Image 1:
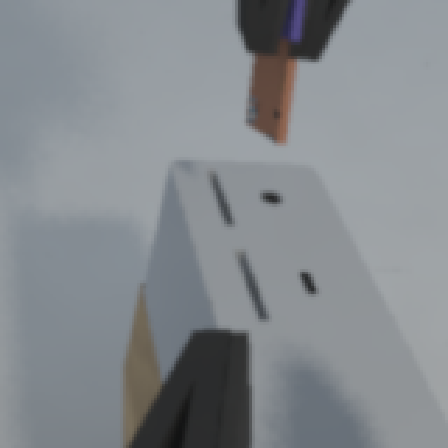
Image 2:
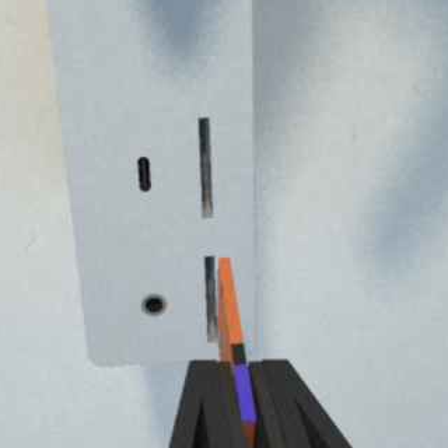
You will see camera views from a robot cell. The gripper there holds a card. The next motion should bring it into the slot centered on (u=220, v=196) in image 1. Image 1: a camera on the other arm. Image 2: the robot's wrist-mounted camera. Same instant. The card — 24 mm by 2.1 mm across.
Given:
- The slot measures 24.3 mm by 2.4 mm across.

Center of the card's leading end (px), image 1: (264, 133)
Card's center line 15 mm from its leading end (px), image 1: (273, 68)
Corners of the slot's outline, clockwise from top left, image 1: (206, 170), (215, 170), (235, 224), (225, 224)
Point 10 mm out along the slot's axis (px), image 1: (228, 163)
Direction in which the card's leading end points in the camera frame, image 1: [-0.13, 0.99, 0.10]
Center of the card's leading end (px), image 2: (222, 299)
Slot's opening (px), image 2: (211, 301)
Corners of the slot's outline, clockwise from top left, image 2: (204, 257), (214, 256), (217, 342), (208, 343)
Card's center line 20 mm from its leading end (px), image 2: (236, 391)
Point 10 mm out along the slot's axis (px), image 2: (215, 323)
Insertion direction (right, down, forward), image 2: [-0.02, -0.36, 0.93]
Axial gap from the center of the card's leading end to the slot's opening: 30.3 mm
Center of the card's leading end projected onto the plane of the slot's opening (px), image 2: (207, 231)
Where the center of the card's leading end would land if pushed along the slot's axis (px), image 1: (237, 241)
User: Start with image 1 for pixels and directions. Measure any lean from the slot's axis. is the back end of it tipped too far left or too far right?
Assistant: left
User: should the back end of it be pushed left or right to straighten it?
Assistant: right
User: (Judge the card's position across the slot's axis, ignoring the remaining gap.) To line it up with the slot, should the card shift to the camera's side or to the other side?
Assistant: the other side
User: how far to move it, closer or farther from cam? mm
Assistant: farther, 17.6 mm
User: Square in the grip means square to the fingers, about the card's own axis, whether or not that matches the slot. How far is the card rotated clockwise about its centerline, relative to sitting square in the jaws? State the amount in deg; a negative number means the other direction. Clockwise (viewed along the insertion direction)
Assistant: -4
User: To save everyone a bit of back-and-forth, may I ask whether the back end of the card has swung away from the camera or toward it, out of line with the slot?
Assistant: Away
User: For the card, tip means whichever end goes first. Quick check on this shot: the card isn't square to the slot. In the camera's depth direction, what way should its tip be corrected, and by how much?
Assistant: Away from the camera, 19°
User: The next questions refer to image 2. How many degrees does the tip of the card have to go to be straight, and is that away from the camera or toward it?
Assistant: 20°, away from the camera
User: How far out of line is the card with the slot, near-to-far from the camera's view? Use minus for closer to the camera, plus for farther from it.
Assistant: -18.7 mm
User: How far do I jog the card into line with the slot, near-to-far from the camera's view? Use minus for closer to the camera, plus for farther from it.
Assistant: +18.7 mm
